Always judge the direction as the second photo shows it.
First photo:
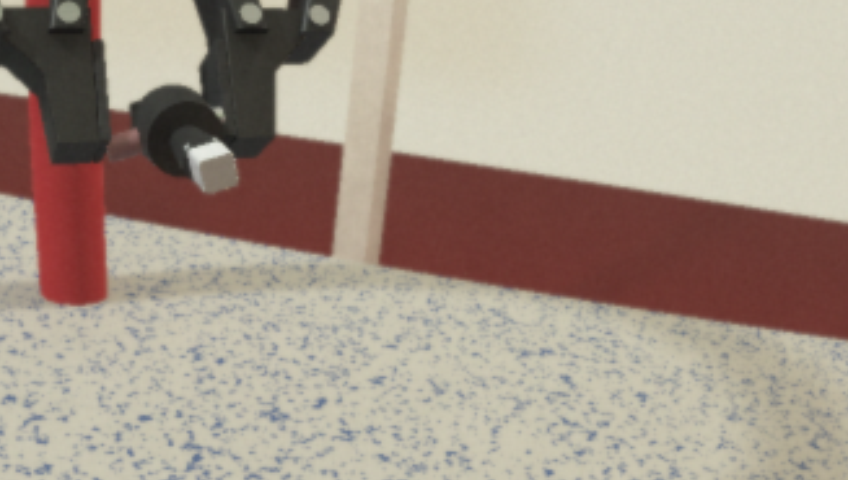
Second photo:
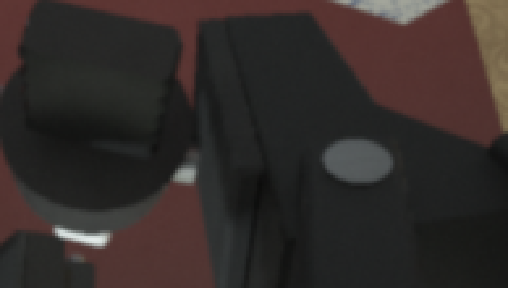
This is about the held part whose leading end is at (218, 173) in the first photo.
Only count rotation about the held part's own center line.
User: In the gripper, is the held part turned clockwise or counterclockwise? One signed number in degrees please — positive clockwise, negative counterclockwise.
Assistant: +15.0
